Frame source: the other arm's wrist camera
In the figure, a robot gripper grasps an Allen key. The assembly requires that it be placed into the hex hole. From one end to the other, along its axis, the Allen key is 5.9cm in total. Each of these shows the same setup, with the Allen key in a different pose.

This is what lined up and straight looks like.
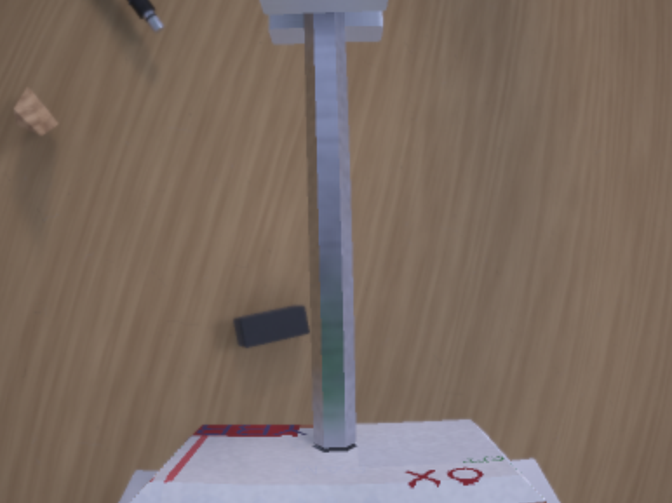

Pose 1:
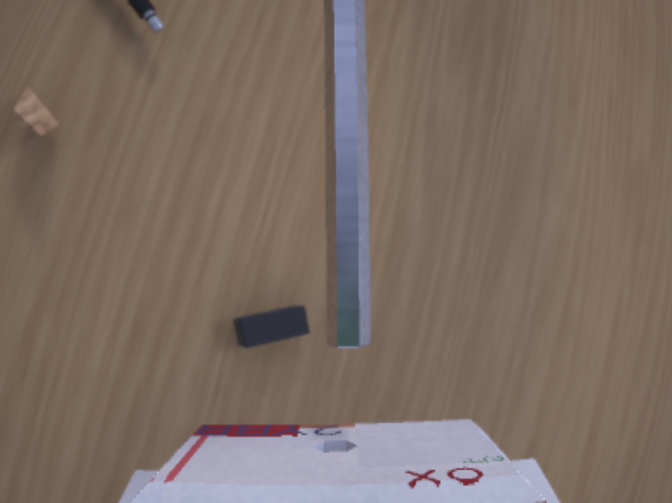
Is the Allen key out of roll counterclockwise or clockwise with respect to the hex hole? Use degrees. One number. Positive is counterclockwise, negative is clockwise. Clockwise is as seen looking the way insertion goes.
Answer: -1

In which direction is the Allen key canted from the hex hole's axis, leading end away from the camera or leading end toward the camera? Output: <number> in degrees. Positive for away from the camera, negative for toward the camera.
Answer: 0
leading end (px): (348, 346)
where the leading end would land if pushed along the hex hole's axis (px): (349, 445)

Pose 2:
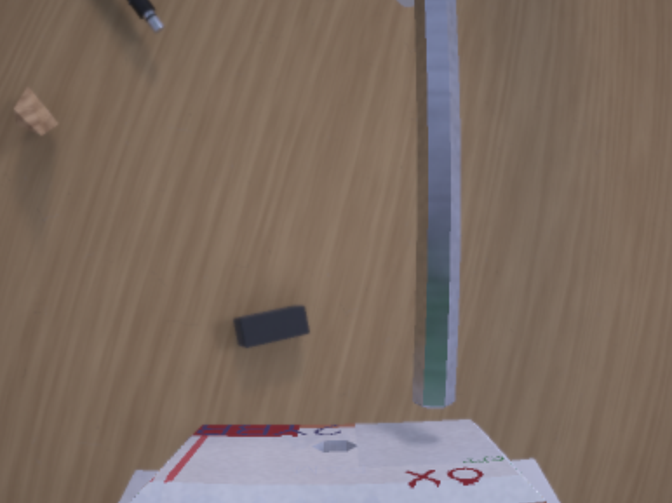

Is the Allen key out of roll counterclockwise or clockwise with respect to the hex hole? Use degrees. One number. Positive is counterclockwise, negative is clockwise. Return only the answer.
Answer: -8

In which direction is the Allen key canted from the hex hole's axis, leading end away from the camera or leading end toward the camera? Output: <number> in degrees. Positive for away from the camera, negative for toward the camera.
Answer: 3
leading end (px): (433, 403)
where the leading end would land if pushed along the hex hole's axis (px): (432, 444)

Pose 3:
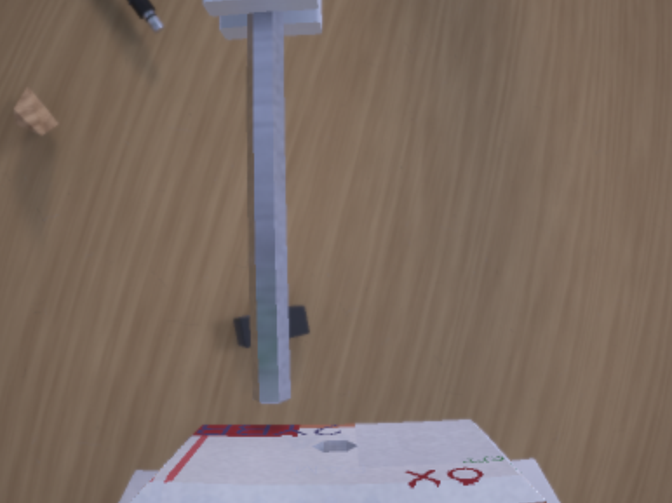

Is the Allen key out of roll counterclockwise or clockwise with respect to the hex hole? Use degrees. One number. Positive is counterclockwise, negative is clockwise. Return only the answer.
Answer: -1

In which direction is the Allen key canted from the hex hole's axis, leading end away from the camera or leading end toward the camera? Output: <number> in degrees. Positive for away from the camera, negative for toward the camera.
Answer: 0
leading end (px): (271, 400)
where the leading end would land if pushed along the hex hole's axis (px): (272, 431)

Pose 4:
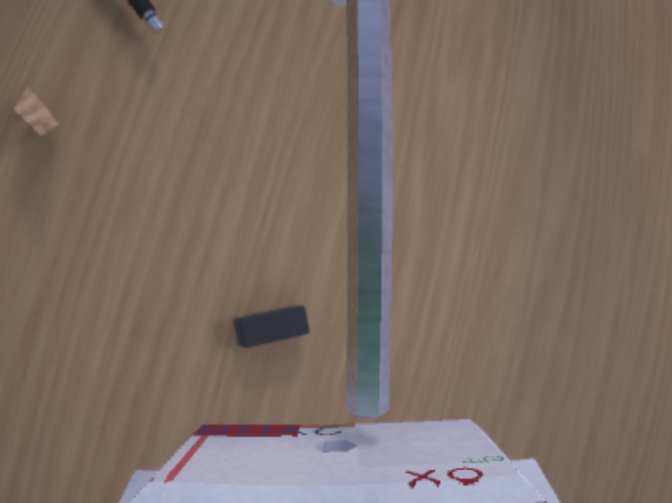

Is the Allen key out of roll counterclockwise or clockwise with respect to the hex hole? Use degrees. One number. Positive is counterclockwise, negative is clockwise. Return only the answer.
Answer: -2

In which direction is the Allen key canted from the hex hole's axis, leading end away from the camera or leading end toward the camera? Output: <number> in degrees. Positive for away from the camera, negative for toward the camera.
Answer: 7
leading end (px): (367, 412)
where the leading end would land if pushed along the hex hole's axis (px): (367, 445)

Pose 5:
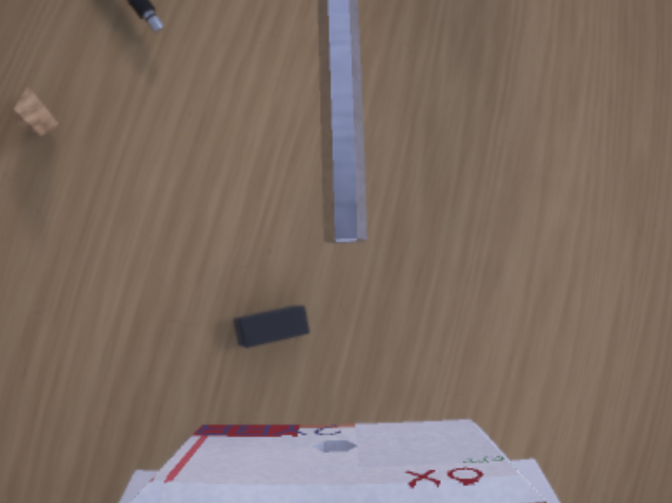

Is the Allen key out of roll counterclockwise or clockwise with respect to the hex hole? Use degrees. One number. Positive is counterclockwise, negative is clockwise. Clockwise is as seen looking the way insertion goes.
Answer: 2

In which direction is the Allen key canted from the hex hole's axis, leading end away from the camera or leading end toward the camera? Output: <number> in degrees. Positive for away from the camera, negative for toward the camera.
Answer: 0
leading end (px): (345, 242)
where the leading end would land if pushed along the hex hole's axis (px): (349, 446)

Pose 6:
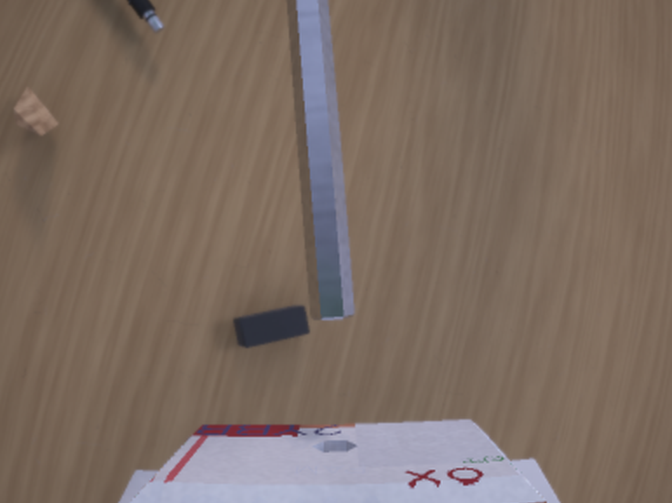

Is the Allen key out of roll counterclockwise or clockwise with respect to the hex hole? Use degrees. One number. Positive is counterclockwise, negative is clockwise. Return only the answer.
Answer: 1

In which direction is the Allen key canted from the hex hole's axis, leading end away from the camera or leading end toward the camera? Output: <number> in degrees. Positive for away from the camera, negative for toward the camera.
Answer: 0
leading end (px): (332, 318)
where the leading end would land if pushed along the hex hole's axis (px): (335, 449)

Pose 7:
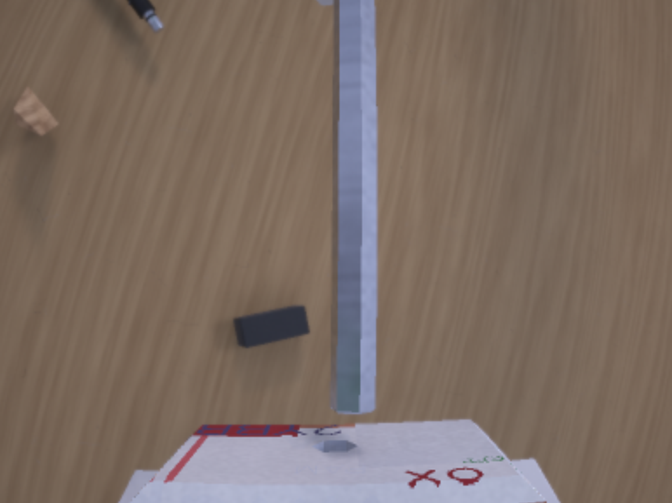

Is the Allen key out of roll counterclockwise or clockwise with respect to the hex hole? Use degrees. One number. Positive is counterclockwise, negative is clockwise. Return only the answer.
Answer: -13

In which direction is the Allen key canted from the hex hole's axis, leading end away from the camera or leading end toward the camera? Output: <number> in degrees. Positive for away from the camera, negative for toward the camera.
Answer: -2
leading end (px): (352, 410)
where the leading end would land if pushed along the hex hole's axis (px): (352, 458)
